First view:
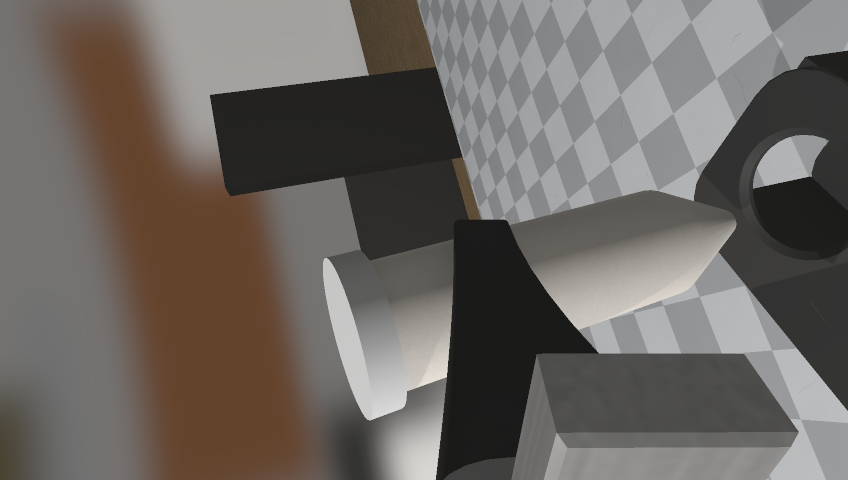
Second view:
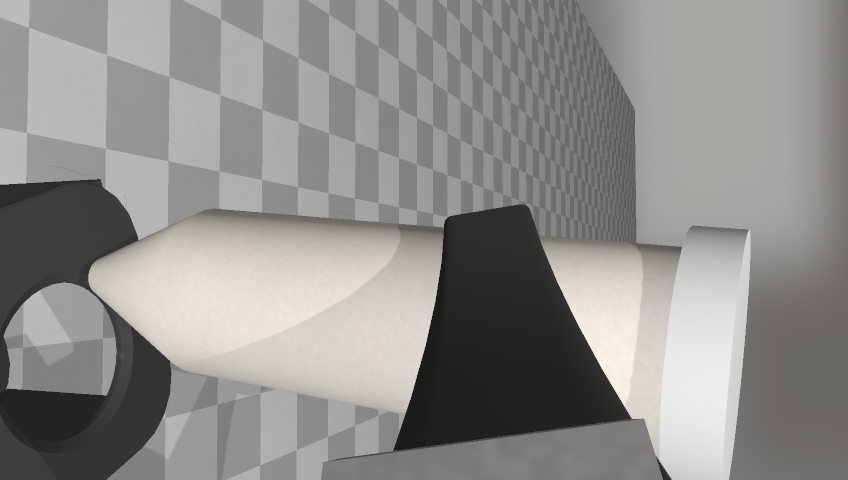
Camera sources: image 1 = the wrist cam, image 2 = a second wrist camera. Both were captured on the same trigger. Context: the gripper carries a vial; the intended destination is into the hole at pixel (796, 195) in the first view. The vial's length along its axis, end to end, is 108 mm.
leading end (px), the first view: (724, 222)
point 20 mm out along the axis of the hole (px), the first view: (731, 209)
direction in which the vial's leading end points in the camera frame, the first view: [0.91, -0.23, 0.33]
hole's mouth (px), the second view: (70, 361)
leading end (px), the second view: (103, 275)
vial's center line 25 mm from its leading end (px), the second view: (211, 290)
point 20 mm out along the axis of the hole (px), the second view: (157, 365)
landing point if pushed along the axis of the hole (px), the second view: (70, 275)
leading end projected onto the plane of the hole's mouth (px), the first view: (747, 216)
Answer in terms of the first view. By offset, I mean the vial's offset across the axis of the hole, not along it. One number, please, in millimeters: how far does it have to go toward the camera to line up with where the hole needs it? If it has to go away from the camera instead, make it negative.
+15.6 mm
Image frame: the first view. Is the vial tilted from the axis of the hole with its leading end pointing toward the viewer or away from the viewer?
away
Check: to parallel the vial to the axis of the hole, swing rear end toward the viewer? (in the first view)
no
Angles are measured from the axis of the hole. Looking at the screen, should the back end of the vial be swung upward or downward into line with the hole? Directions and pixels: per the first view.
upward
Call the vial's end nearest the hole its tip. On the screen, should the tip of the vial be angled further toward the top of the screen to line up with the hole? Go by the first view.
No
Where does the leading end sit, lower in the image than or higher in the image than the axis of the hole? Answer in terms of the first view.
lower
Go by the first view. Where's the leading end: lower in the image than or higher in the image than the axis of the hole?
lower
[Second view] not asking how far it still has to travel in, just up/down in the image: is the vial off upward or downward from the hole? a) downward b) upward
b
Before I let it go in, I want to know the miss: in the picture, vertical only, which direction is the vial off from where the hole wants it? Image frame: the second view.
Up
